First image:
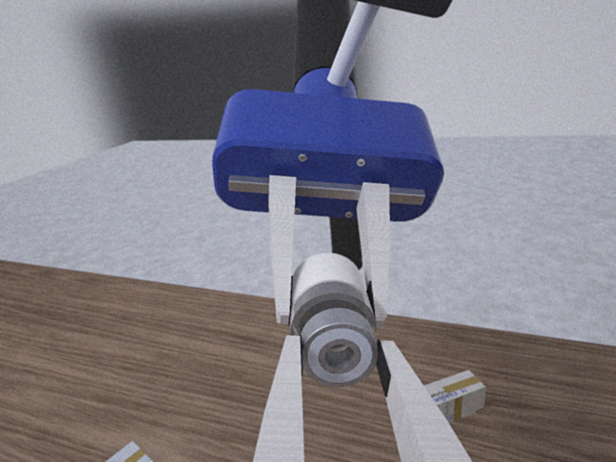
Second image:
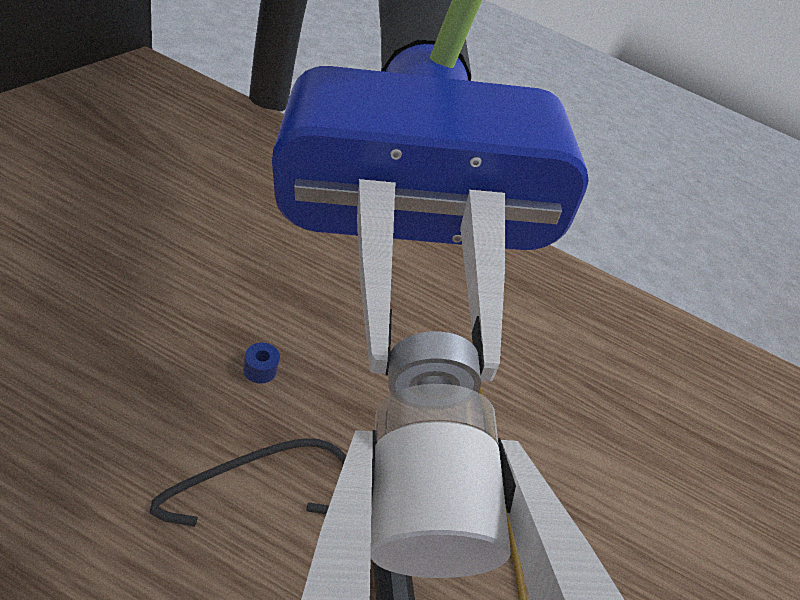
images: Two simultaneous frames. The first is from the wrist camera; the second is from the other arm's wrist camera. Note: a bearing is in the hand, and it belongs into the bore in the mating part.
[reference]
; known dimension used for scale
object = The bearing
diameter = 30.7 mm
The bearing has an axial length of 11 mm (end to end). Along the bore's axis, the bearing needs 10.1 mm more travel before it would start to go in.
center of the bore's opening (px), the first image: [333, 331]
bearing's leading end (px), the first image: [336, 339]
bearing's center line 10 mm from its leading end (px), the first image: [339, 355]
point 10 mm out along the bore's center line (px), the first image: [335, 344]
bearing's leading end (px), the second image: [434, 385]
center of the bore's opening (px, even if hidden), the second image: [435, 416]
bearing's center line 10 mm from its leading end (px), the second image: [433, 360]
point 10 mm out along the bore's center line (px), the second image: [434, 390]
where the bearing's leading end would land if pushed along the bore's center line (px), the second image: [435, 412]
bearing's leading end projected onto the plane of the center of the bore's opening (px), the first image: [334, 326]

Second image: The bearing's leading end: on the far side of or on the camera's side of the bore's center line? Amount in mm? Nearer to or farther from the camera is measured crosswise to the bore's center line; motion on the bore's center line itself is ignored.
camera's side, 2.5 mm
